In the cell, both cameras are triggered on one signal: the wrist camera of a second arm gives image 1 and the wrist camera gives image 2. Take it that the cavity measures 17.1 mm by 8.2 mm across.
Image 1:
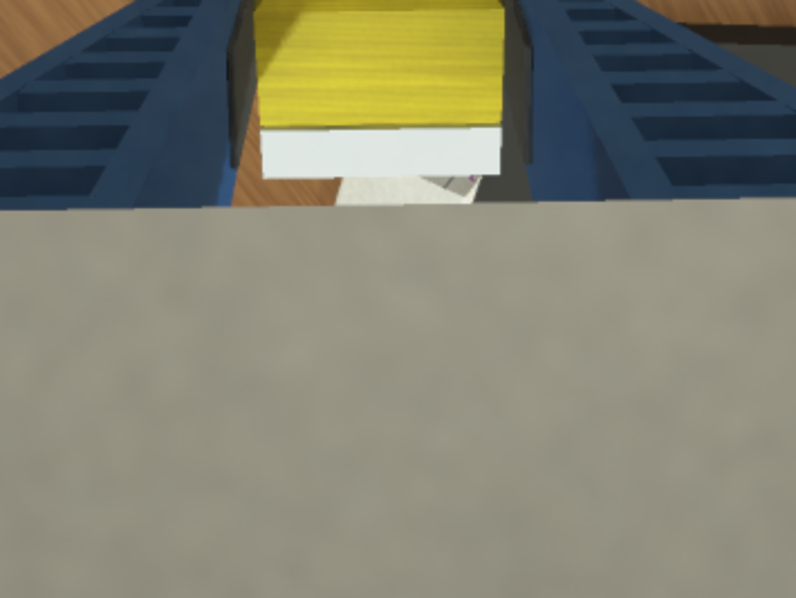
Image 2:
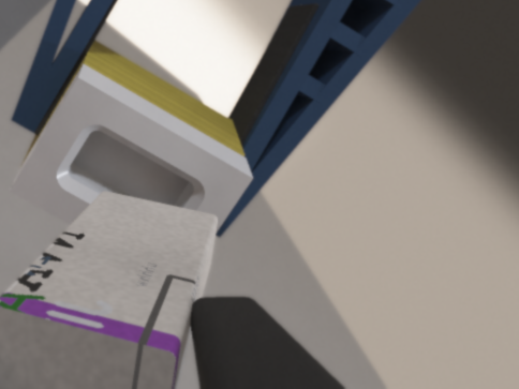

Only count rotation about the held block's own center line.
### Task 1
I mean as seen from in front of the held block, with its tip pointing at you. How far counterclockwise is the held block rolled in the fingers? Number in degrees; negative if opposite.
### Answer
10
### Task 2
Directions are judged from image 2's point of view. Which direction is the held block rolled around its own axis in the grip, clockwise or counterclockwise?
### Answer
clockwise
